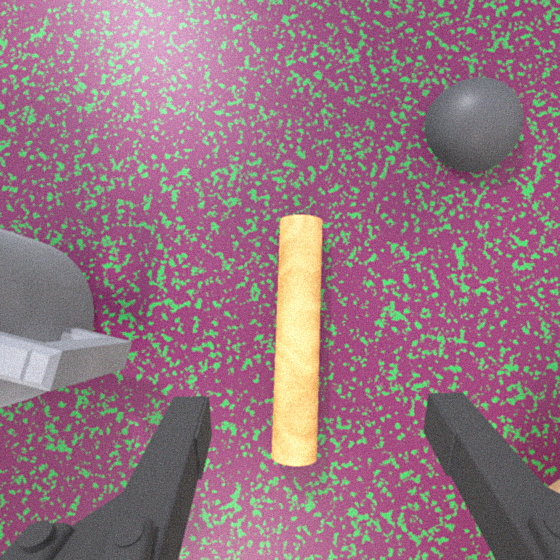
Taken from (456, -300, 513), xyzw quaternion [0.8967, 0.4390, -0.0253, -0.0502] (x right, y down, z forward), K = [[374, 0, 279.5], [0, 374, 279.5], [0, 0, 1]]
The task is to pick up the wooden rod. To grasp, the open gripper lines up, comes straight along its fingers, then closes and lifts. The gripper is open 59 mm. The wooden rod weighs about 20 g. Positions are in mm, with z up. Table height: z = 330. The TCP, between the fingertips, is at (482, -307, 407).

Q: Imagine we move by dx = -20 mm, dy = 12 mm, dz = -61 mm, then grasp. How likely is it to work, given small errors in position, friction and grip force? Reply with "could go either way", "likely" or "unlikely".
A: could go either way

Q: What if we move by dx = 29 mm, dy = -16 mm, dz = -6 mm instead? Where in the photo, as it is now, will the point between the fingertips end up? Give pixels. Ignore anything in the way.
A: (338, 530)
